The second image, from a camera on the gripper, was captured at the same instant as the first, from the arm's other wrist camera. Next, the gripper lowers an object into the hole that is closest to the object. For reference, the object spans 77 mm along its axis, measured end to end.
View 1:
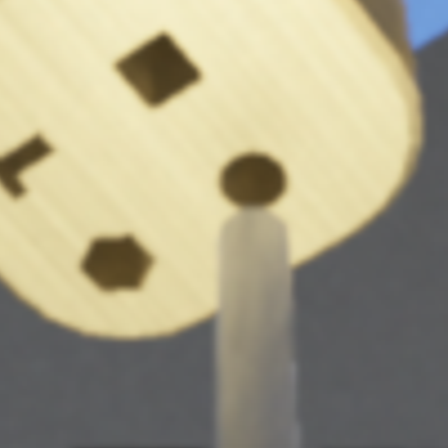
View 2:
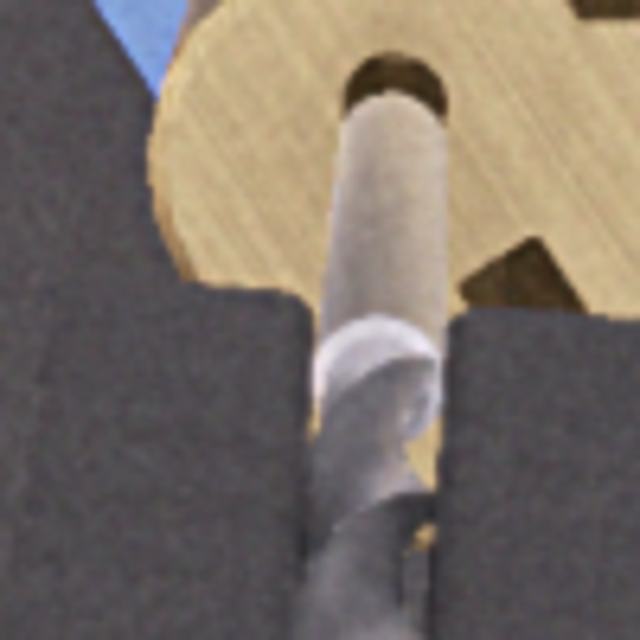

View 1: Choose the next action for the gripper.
It's lined up and straight, so guide it straight in.
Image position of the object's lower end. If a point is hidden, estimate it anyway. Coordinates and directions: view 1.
[253, 233]
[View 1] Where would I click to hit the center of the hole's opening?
[253, 181]
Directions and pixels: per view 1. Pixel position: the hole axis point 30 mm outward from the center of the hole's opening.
[256, 417]
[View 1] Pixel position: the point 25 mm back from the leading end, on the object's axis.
[257, 437]
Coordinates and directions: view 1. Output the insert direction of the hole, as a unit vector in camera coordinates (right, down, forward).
[0.02, -0.64, 0.77]
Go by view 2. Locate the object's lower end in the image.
[392, 143]
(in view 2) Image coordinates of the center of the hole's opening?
[394, 104]
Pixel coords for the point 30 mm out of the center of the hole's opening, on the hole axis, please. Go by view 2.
[383, 291]
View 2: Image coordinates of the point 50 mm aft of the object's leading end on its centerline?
[370, 539]
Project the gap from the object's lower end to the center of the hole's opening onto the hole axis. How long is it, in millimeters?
7 mm
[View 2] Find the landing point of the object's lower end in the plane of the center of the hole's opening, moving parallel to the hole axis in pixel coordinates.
[394, 104]
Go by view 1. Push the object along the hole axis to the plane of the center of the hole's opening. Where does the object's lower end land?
[253, 181]
